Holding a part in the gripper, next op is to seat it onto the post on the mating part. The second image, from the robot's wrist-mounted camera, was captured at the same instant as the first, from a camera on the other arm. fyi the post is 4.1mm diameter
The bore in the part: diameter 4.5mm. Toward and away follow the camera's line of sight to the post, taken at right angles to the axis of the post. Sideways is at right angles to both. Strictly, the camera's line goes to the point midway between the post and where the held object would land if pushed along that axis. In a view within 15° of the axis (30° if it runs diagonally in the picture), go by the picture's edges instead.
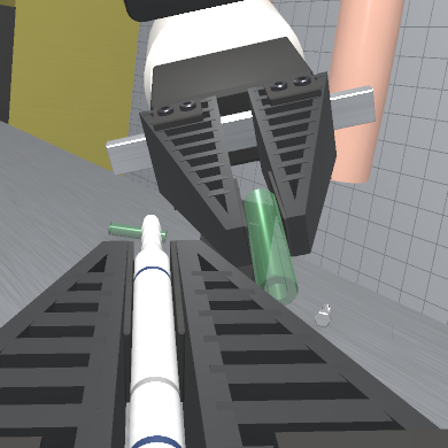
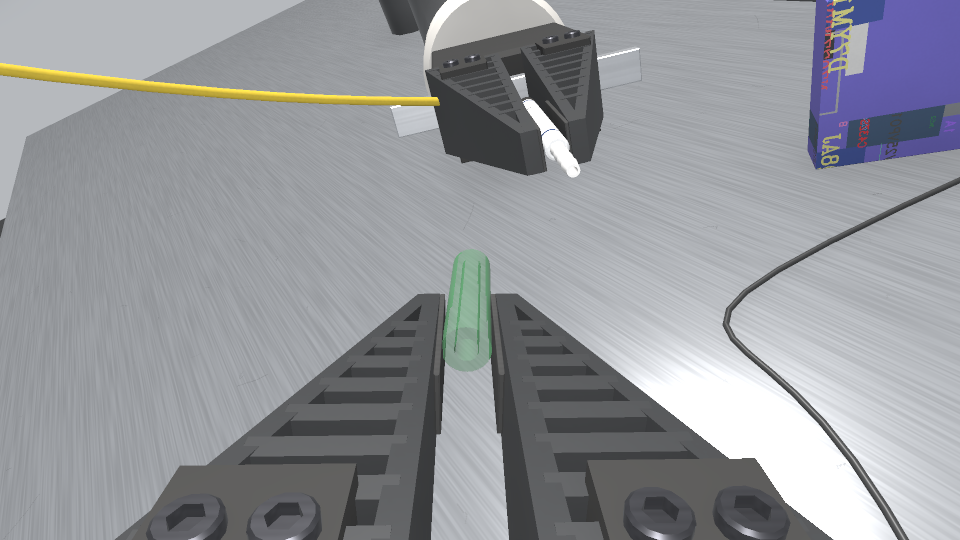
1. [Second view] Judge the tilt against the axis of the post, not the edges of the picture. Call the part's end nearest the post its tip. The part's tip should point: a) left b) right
a
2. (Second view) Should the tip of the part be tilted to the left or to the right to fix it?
The tip should be tilted to the left.
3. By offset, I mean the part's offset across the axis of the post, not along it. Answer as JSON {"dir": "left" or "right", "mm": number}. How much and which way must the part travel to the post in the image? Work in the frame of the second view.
{"dir": "right", "mm": 30.9}
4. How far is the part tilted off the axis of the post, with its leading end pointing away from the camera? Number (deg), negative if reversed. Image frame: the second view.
7.0
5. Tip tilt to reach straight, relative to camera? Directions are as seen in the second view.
7.0° toward the camera.
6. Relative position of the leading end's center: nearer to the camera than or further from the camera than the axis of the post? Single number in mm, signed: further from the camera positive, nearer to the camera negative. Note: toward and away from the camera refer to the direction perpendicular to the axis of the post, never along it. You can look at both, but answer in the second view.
13.7
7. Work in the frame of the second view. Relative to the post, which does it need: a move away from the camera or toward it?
toward
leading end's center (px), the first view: x=277, y=291
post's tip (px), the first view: x=151, y=221
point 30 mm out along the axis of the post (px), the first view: x=149, y=173
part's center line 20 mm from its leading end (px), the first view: x=268, y=244
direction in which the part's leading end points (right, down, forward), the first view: [-0.03, 0.49, -0.87]
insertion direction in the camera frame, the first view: [0.03, 0.39, -0.92]
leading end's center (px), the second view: x=471, y=266
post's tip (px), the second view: x=573, y=170
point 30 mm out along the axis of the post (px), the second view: x=609, y=219
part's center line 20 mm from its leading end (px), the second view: x=469, y=300
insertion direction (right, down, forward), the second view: [-0.08, -0.46, 0.88]
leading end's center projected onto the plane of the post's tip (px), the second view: x=471, y=264
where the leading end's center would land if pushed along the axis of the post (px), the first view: x=278, y=293
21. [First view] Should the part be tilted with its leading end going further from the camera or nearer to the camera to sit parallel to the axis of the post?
nearer
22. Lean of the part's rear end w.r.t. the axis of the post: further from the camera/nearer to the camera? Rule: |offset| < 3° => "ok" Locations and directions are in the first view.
nearer
